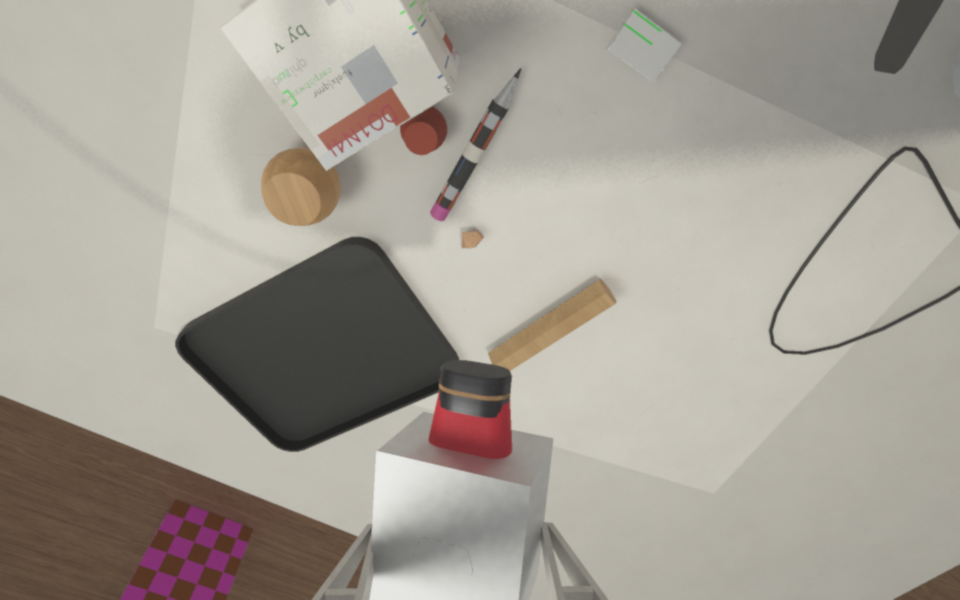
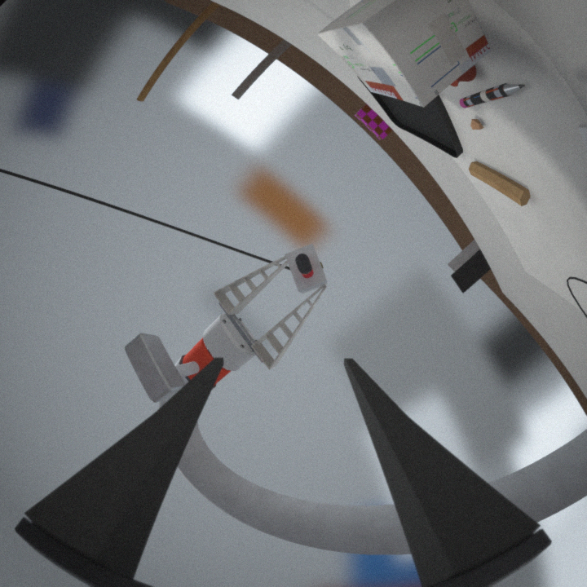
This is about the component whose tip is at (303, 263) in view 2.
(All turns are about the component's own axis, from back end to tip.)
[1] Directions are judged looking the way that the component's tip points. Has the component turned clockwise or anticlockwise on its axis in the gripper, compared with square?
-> Anticlockwise
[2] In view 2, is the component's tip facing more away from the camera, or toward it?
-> Toward
